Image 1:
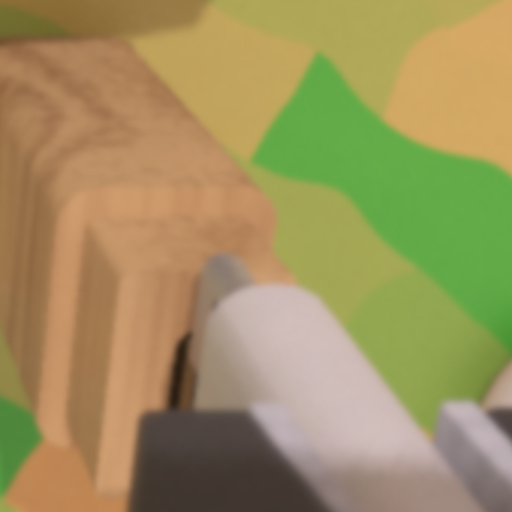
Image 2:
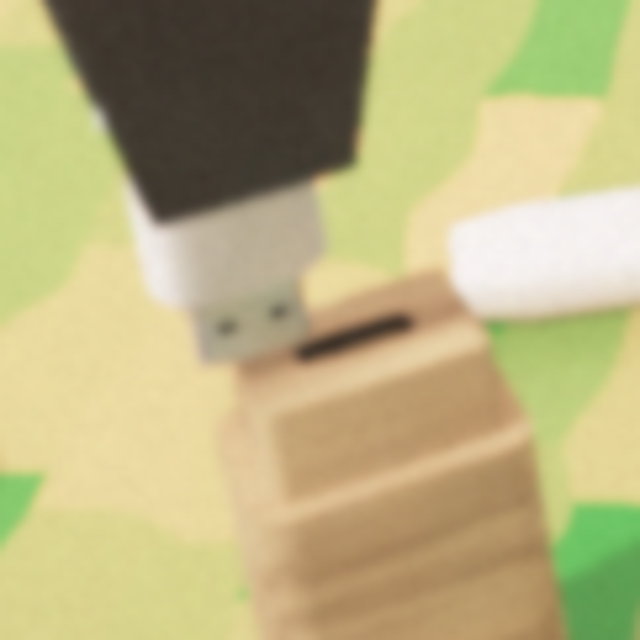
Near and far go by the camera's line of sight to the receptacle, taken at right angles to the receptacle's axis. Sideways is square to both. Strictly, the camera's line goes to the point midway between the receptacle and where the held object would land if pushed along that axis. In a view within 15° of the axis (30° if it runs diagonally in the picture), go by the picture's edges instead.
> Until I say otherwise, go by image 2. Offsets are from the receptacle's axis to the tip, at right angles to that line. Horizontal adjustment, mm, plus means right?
6.9 mm

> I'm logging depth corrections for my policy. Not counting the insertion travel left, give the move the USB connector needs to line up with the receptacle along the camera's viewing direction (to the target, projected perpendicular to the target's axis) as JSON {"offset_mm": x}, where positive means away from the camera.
{"offset_mm": 1.5}

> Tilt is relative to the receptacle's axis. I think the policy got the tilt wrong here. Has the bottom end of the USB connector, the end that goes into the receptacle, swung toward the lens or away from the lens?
away

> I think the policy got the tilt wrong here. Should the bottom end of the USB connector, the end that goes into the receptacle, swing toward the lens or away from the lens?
toward
